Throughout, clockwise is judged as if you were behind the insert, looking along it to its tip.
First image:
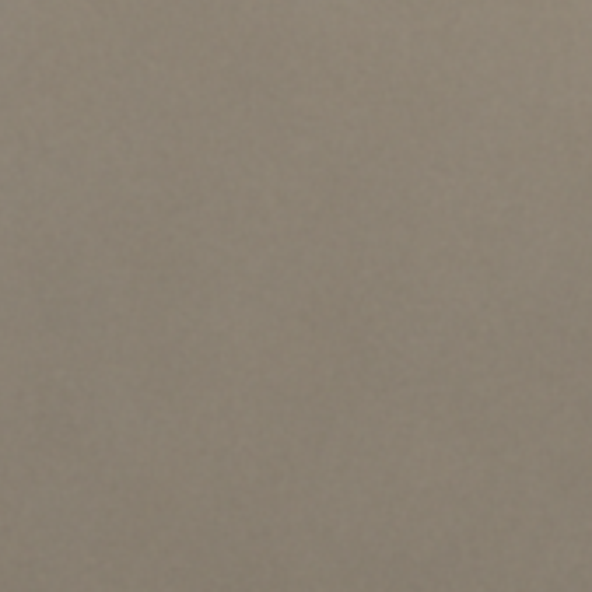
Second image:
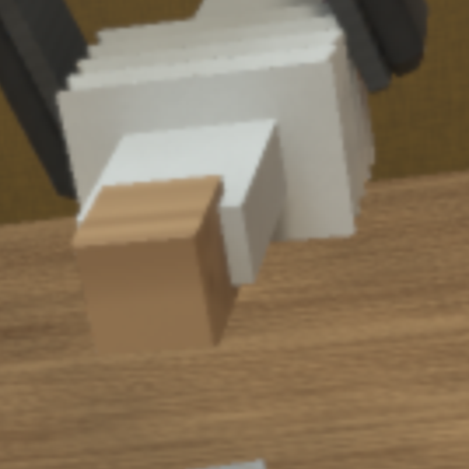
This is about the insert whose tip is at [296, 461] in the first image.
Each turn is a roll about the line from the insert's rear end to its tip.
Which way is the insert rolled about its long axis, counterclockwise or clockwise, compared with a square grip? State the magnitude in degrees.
15.4 degrees counterclockwise

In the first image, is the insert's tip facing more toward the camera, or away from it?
away

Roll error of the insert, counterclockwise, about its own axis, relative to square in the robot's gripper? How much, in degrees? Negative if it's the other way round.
+15.4
